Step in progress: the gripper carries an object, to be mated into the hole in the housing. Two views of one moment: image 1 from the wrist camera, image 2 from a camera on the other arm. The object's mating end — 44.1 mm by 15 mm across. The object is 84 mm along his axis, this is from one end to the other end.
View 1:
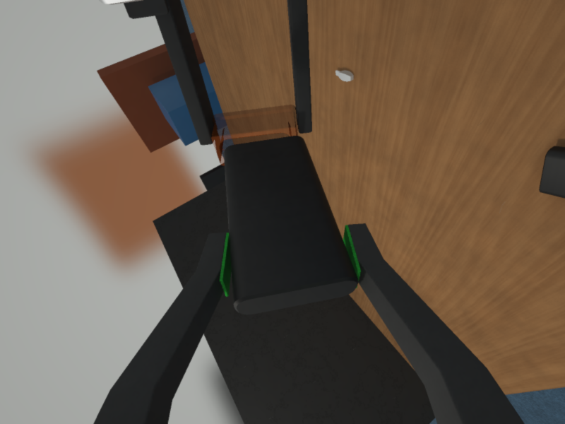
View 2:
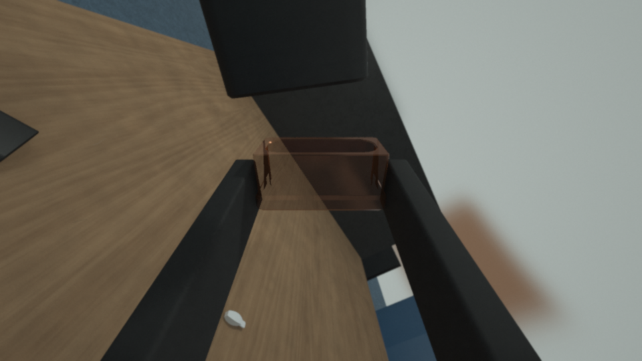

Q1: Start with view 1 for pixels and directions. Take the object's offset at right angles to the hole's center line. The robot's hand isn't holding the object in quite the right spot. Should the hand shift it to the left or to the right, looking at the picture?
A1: It should shift it to the left.

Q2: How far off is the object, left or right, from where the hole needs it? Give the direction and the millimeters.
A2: 4.9 mm right

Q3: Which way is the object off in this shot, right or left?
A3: It's off to the right.

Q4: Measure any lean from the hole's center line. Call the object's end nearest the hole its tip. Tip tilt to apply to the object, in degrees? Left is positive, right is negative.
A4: -7°

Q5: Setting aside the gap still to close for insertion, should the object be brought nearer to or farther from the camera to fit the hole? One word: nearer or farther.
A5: farther

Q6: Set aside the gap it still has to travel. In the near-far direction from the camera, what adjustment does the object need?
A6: Move it farther from the camera.

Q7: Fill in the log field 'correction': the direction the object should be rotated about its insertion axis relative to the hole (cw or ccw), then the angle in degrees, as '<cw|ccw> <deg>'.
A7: ccw 3

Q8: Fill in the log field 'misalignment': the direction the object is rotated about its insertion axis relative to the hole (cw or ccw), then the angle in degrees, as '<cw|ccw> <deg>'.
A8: cw 3

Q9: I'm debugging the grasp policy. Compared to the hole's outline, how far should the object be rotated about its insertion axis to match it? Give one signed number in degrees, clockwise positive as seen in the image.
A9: -3°
